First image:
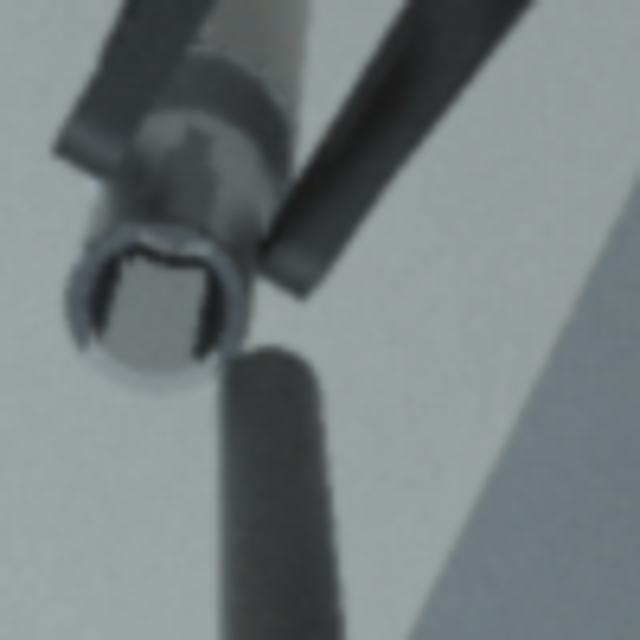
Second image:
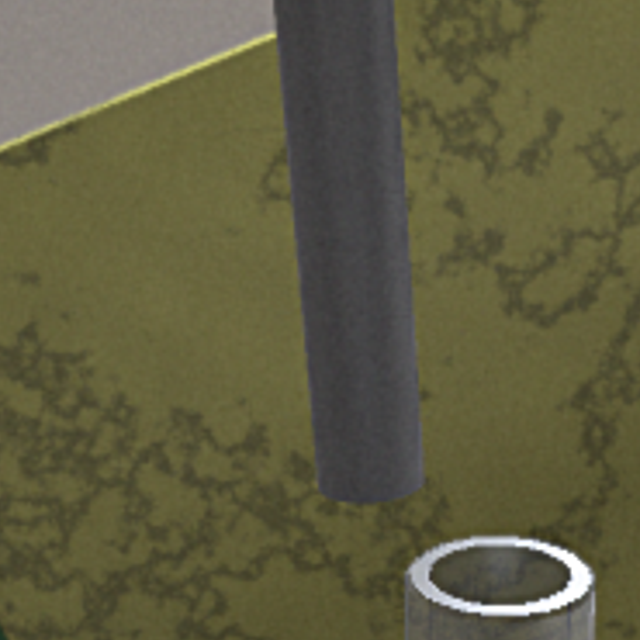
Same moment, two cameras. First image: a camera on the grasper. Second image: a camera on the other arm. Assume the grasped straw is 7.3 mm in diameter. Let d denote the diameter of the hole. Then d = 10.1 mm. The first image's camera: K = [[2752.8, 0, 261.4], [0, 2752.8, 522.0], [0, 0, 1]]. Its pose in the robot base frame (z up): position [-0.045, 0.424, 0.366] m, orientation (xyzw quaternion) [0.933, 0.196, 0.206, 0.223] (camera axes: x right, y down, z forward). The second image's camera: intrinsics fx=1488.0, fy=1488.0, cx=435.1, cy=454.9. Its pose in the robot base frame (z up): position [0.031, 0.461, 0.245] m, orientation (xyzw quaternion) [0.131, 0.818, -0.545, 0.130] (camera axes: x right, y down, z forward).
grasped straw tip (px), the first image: (268, 395)
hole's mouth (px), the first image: (157, 308)
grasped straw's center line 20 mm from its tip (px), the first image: (275, 513)
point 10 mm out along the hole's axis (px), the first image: (147, 353)
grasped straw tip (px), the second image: (371, 482)
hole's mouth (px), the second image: (500, 573)
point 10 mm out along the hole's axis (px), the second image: (502, 440)
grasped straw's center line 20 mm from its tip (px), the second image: (348, 189)
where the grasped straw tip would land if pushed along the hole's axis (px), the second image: (372, 579)
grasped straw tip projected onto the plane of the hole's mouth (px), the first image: (271, 361)
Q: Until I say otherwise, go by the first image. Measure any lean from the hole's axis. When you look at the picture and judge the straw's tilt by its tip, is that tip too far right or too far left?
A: The tip is too far left.
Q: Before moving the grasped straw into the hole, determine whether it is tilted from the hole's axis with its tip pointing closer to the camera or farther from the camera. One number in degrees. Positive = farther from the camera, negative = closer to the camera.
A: -1
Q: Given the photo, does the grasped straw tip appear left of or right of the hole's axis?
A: right
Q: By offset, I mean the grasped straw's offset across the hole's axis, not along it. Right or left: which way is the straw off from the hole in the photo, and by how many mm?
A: Right, 9 mm
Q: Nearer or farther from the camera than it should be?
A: farther
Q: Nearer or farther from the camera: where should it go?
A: nearer
